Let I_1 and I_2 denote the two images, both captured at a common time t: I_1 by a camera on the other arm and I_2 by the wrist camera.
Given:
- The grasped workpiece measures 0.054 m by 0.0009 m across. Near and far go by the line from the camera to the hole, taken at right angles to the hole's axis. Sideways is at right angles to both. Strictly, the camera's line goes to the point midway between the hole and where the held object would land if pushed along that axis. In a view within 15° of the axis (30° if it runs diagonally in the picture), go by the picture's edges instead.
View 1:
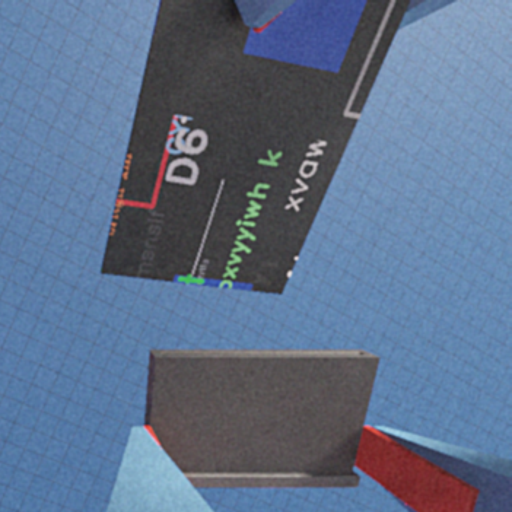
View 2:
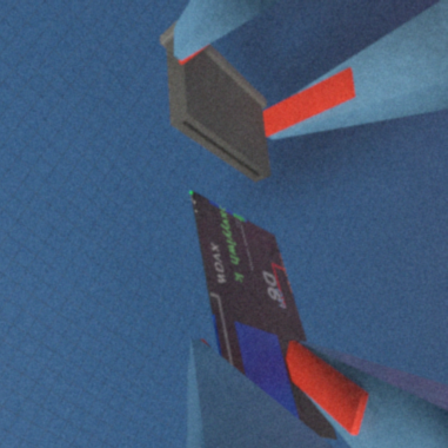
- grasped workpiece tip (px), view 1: (193, 284)
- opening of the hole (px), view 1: (261, 353)
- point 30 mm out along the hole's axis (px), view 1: (279, 240)
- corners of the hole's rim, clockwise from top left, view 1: (164, 352), (356, 352), (360, 354), (166, 354)
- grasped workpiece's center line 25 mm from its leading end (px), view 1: (224, 190)
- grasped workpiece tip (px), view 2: (235, 214)
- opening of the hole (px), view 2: (226, 153)
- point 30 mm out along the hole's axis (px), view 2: (233, 224)
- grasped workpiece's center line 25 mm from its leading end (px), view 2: (248, 264)
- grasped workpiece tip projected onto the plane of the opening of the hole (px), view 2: (231, 177)
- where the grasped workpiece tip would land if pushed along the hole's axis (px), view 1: (187, 345)

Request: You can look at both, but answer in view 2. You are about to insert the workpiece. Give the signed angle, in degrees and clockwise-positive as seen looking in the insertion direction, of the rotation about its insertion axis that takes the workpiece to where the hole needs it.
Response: +6°

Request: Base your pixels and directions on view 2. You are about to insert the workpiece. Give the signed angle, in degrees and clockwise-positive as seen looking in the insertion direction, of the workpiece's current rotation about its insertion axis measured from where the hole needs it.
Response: -6°

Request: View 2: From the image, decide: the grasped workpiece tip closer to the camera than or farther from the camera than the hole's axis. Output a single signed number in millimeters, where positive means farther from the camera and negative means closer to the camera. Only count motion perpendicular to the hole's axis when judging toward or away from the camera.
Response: 20

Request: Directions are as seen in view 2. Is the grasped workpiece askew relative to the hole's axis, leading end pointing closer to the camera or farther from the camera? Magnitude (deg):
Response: 13° farther

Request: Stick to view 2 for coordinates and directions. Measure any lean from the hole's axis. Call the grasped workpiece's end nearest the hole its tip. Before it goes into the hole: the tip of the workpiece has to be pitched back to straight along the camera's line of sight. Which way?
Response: Toward the lens

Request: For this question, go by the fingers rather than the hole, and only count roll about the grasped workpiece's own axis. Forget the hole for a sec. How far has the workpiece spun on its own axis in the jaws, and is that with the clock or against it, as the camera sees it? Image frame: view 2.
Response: 31 degrees with the clock

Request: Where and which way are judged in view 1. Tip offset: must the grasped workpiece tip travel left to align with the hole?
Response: no

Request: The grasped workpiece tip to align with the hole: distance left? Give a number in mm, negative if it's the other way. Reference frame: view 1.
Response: -20
